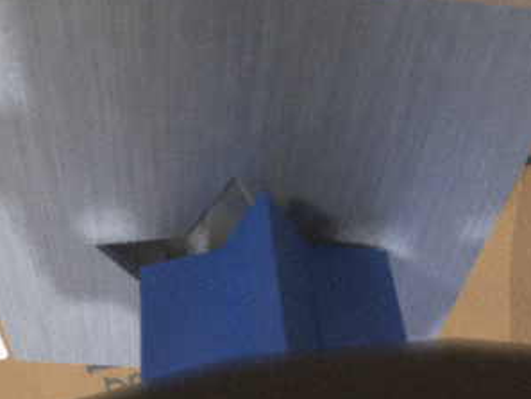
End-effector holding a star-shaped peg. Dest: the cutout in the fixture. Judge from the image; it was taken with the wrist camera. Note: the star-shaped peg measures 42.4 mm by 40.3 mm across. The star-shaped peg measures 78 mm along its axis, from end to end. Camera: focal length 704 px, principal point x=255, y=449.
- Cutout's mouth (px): x=227, y=284
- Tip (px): x=263, y=282
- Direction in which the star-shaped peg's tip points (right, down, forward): [-0.09, -0.87, 0.48]
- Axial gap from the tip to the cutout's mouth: 1.8 mm
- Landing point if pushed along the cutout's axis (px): x=263, y=275
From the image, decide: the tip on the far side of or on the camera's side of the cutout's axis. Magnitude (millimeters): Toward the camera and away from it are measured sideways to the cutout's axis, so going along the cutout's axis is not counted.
Camera's side, 2.6 mm
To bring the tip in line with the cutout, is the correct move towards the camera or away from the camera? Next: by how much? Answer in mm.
Away, 2.6 mm
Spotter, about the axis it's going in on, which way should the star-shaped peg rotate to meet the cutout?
Clockwise
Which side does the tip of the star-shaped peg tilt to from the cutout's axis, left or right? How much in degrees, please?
Left, 5°
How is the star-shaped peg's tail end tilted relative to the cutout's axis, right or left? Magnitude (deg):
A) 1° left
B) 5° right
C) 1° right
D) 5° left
B
